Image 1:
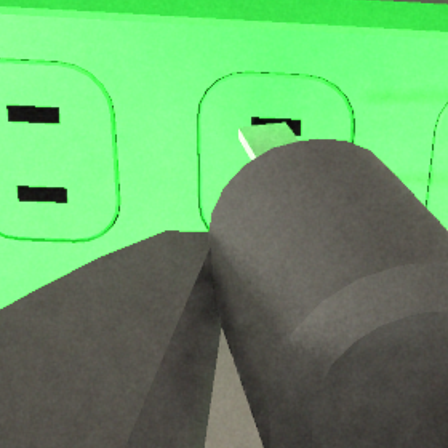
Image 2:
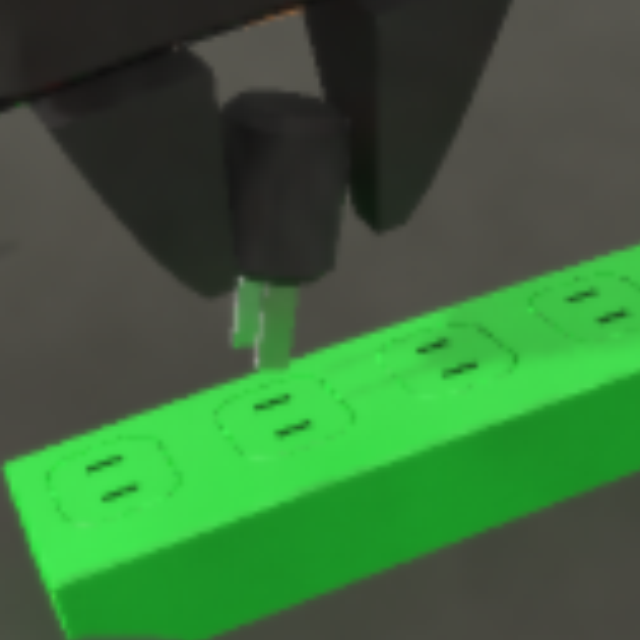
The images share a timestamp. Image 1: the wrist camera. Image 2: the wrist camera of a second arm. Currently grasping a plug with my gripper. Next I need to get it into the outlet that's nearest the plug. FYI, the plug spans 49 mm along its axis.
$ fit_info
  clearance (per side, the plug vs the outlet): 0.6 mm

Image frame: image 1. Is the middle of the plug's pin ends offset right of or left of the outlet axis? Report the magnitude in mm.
2 mm left
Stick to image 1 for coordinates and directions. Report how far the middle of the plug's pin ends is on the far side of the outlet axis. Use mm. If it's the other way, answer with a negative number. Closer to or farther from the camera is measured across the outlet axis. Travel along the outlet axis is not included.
-4
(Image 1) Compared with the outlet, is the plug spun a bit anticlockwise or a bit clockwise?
anticlockwise
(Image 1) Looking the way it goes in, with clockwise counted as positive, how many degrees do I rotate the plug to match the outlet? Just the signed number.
+2
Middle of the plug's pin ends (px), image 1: [262, 173]
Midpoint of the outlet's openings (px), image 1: [275, 166]
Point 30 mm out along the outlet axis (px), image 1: [260, 266]
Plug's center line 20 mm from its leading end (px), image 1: [305, 245]
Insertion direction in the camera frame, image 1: [-0.04, -0.41, 0.91]
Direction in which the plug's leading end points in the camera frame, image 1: [-0.34, -0.43, 0.84]
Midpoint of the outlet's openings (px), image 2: [283, 415]
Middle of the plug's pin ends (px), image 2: [258, 358]
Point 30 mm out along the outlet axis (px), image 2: [250, 273]
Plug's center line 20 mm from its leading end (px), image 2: [270, 257]
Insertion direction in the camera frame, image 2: [0.15, 0.81, 0.57]
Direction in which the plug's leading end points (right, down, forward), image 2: [-0.15, 0.87, 0.48]
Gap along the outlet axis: 11 mm
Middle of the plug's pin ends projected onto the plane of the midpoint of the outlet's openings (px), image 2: [270, 410]
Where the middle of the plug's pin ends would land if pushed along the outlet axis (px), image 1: [267, 142]
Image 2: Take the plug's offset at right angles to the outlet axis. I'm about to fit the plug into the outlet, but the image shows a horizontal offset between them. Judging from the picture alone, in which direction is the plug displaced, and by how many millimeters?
Left, 2 mm.
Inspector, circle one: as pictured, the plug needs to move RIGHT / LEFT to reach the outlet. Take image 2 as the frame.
Right
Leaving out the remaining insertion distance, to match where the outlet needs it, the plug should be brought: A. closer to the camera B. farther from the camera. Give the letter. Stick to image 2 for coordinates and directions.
A
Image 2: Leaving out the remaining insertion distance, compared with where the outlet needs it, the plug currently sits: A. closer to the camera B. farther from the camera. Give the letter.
B
